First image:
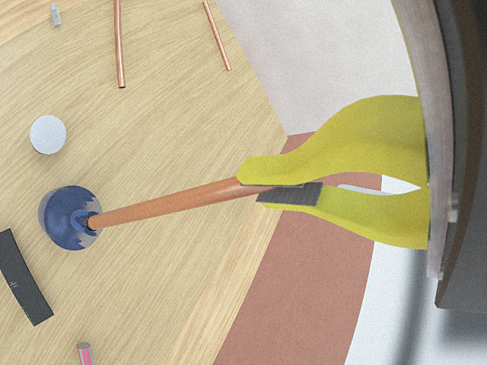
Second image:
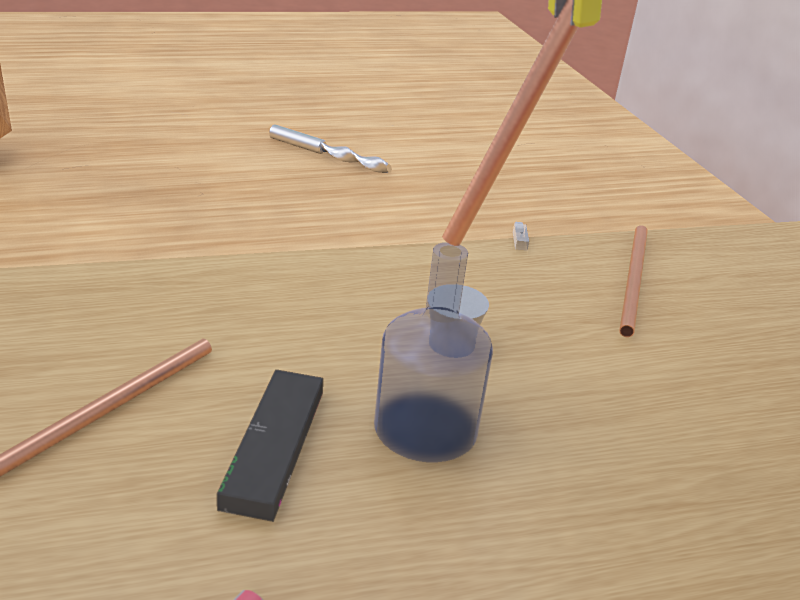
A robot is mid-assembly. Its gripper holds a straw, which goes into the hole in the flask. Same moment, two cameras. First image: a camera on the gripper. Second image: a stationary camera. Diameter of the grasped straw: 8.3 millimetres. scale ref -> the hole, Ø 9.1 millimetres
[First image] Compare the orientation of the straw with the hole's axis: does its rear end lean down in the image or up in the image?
up
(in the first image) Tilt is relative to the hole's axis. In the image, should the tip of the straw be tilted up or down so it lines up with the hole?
up
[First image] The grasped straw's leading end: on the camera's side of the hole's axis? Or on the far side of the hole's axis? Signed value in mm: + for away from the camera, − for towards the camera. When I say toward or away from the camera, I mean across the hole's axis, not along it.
-1.2
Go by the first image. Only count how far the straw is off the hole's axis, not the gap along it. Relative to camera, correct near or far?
Far
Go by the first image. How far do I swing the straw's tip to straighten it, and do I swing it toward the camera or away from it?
12°, away from the camera
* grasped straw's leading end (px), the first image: [94, 222]
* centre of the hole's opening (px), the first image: [93, 223]
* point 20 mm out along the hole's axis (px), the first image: [104, 227]
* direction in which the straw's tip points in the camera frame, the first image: [-0.90, 0.23, 0.38]
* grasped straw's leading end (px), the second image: [451, 240]
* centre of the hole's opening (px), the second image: [450, 251]
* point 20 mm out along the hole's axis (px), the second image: [456, 208]
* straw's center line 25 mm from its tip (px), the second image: [478, 189]
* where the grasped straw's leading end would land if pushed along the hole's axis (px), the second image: [449, 249]
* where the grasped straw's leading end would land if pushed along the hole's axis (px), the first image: [91, 222]
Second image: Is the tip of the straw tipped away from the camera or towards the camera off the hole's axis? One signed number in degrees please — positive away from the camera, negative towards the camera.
-4
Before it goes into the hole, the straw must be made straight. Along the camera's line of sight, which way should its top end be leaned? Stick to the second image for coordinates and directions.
Toward the camera
